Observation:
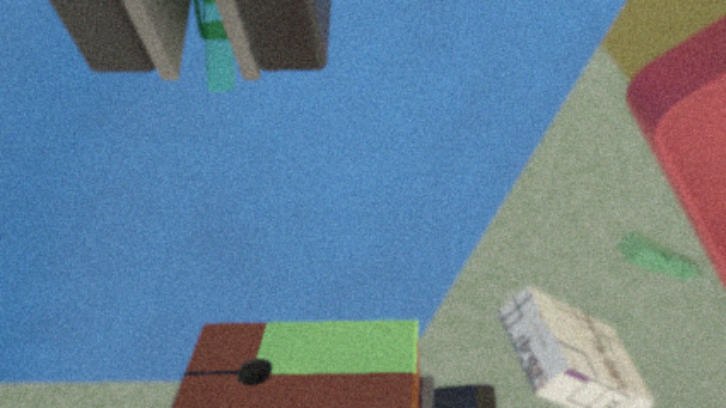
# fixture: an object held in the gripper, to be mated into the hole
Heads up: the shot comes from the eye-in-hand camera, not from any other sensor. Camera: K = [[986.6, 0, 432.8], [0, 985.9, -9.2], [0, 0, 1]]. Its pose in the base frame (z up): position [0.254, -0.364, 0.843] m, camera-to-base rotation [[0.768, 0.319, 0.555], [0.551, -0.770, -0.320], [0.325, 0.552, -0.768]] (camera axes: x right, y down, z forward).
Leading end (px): (221, 86)
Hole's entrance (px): (255, 371)
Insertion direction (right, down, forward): [0.03, 0.96, 0.27]
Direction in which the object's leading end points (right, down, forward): [0.00, 0.98, 0.20]
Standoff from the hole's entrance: 28.9 mm
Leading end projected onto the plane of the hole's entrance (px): (243, 335)
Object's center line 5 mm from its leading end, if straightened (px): (217, 39)
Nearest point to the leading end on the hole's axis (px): (232, 109)
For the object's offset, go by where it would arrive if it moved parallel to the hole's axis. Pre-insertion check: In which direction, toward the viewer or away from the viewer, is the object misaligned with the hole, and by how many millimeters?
Away from the viewer, 6.6 mm
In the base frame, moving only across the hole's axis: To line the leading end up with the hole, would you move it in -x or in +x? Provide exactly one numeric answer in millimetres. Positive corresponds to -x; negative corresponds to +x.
1.0
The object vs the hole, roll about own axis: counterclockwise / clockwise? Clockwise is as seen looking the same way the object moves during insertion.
Counterclockwise
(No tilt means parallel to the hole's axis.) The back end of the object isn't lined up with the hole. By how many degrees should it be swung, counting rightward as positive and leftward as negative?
-2°
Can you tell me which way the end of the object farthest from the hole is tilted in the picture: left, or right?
Right
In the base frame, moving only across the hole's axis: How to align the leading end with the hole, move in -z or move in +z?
+z
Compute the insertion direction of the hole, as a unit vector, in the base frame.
[0.48, -0.81, 0.33]
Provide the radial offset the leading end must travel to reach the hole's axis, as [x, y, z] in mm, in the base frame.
[-1.0, 2.0, 6.2]
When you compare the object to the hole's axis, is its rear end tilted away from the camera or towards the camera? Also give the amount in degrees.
4 deg away
